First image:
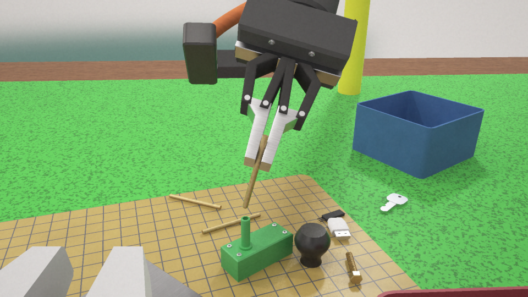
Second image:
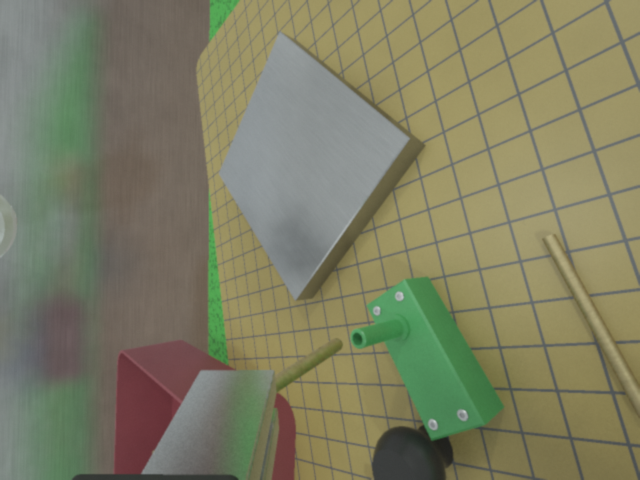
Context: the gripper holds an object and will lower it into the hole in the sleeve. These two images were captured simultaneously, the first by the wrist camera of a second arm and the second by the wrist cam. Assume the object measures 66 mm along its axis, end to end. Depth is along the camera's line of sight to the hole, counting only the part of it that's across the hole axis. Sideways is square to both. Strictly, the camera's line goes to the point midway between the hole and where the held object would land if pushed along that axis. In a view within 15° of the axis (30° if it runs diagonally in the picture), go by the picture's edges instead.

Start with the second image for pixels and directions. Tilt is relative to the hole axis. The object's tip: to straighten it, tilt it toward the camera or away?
Away, by 6°.
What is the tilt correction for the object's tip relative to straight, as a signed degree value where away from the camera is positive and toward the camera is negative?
+6°
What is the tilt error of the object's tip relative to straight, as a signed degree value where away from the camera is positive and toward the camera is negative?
-6°
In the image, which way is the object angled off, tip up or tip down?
Tip up
